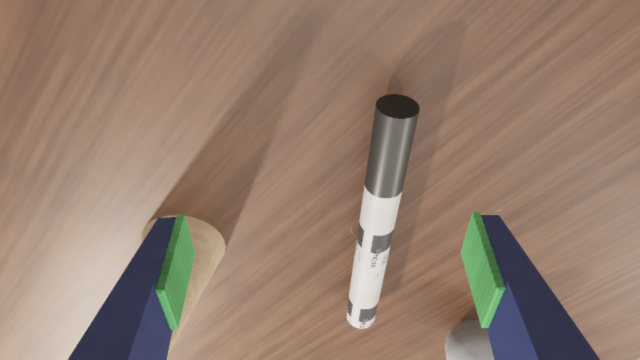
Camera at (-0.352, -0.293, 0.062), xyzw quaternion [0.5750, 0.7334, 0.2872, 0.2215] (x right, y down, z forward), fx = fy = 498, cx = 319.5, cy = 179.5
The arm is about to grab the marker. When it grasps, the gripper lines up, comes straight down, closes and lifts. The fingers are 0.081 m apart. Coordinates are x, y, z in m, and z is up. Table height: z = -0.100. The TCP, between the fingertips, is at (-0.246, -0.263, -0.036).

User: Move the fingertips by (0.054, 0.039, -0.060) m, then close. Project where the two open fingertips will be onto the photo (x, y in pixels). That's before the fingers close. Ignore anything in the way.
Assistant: (291, 224) and (464, 222)

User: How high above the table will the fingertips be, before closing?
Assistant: 0.004 m

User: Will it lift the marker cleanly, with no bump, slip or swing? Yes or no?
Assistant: Yes

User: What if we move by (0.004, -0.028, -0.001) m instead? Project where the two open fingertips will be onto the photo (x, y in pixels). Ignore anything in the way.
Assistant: (91, 224) and (370, 222)

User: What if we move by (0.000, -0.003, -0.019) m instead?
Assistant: (192, 187) and (444, 186)
